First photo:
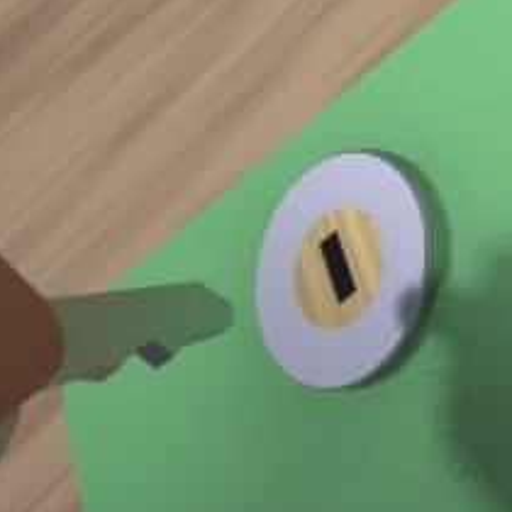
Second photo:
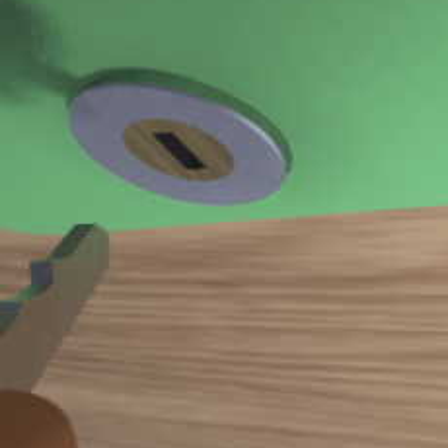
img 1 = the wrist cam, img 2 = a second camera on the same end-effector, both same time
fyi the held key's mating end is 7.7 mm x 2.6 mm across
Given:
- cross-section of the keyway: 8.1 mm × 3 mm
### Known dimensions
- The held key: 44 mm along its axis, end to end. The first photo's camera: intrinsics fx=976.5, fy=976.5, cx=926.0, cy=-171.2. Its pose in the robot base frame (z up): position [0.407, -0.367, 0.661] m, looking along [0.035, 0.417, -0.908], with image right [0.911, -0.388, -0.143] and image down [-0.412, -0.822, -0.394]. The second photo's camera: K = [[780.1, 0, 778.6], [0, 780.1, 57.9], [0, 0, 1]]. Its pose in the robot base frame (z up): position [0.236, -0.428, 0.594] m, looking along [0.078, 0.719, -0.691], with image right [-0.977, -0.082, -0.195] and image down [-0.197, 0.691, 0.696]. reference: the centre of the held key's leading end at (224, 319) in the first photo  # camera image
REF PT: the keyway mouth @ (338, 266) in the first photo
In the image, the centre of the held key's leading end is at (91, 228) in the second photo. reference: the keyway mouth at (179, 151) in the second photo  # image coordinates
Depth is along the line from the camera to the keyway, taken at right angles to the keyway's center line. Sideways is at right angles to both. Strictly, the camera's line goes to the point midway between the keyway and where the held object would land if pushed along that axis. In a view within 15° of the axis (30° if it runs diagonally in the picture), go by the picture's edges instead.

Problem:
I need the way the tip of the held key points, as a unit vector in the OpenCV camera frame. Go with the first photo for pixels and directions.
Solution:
[0.35, 0.29, 0.89]
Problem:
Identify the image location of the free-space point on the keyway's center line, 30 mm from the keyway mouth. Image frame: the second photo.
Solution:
(39, 358)
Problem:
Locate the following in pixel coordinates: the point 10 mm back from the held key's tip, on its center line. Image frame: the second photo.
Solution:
(41, 305)
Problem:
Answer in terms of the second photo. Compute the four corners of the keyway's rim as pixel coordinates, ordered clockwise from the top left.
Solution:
(150, 133), (171, 131), (207, 168), (187, 169)
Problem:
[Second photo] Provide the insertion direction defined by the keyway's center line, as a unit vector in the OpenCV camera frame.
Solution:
[-0.02, -0.69, 0.72]
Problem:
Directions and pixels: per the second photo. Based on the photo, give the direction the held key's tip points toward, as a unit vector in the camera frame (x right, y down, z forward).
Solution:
[-0.03, -0.72, 0.69]
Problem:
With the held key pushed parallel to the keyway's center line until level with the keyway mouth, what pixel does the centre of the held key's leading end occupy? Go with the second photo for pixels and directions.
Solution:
(160, 133)
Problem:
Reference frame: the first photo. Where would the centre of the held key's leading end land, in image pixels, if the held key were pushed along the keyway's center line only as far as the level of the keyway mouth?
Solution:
(349, 294)
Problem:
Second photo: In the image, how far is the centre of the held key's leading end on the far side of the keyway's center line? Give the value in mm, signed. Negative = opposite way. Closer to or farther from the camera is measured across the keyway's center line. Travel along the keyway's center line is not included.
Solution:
-2
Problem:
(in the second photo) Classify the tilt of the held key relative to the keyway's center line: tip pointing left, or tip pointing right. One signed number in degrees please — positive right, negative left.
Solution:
-2
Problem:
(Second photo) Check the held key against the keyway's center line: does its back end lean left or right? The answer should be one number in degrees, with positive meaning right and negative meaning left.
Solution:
2
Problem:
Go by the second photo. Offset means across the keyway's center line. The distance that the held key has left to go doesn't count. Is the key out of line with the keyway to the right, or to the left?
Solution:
left
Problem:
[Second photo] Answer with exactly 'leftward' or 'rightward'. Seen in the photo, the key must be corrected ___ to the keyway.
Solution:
rightward
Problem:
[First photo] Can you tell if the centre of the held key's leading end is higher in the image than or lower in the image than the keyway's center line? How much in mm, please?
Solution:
3 mm lower
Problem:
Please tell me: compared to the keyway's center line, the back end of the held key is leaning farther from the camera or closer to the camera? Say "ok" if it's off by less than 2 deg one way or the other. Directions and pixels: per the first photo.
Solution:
ok
